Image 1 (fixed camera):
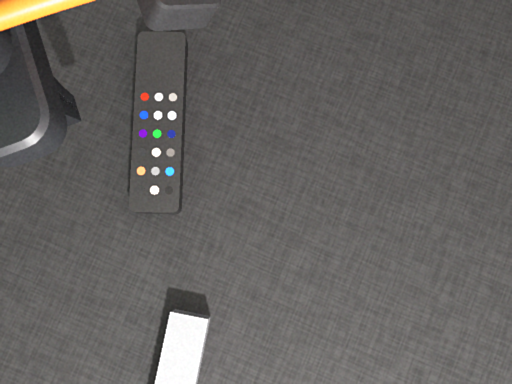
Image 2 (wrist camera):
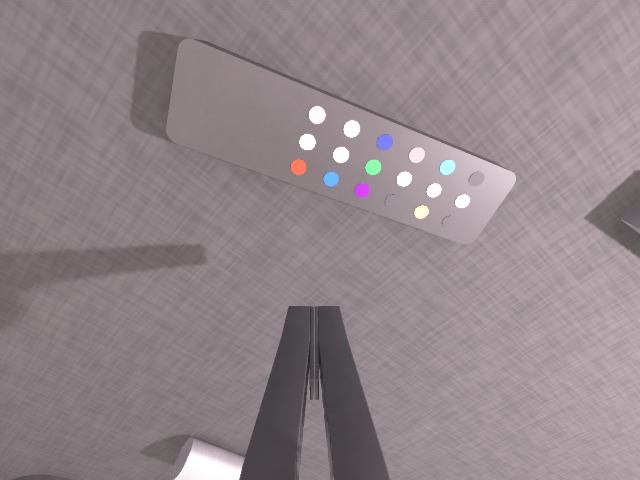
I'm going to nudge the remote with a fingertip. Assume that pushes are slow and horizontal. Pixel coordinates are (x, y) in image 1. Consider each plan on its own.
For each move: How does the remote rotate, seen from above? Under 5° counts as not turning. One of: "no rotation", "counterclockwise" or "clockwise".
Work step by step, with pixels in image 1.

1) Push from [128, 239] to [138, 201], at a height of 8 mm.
Center of mass: [159, 122]
The line of the push goes through the center of mass.
That leaves almost no lever to turn it.
Answer: no rotation

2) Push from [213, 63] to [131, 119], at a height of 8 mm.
Center of mass: [159, 122]
Looking along the push, its line passes 16 mm right of the center of mass.
Pushing on the right turns it counterclockwise.
Answer: counterclockwise

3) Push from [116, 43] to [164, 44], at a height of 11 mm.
Center of mass: [159, 122]
Looking along the push, its line passes 70 mm left of the center of mass.
Pushing on the left turns it clockwise.
Answer: clockwise
